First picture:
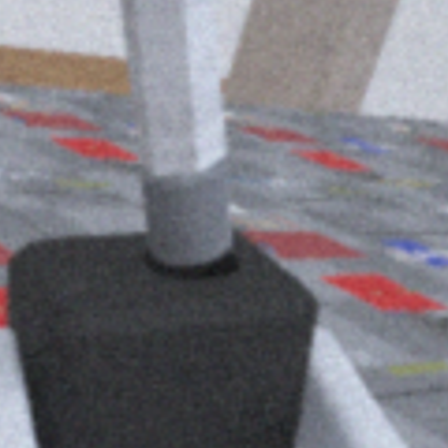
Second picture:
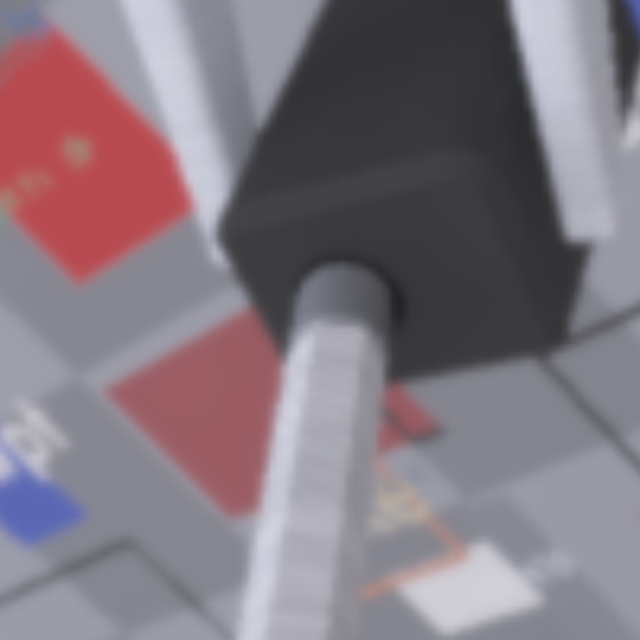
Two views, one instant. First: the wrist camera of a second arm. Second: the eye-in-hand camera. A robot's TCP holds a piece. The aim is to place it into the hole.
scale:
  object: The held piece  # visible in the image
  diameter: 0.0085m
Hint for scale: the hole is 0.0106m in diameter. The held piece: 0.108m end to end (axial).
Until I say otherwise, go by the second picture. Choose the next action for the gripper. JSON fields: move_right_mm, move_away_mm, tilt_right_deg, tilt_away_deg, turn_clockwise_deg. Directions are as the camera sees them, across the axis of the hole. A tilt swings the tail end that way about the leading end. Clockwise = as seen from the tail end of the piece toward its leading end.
{"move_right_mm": 0.5, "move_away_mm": 1.4, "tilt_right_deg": -7, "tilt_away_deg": 11, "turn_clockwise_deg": 0}
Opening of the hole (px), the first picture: [190, 261]
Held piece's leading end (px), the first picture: [191, 252]
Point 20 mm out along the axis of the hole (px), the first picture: [210, 69]
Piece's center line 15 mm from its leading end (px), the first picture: [177, 117]
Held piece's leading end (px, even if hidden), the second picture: [345, 299]
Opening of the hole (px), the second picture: [349, 302]
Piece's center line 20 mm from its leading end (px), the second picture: [328, 420]
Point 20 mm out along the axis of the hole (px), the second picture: [293, 445]
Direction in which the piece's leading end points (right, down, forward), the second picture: [0.12, -0.58, 0.81]
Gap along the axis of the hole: 1 mm
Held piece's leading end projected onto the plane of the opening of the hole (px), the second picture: [349, 289]
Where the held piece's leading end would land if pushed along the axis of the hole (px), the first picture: [189, 266]

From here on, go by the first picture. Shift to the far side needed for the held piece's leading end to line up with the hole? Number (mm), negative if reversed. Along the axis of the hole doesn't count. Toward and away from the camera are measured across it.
1

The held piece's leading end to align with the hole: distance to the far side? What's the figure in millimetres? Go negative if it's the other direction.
1

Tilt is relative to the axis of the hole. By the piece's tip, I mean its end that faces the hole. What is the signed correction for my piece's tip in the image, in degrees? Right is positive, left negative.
-10°

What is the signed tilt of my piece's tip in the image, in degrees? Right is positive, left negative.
10°
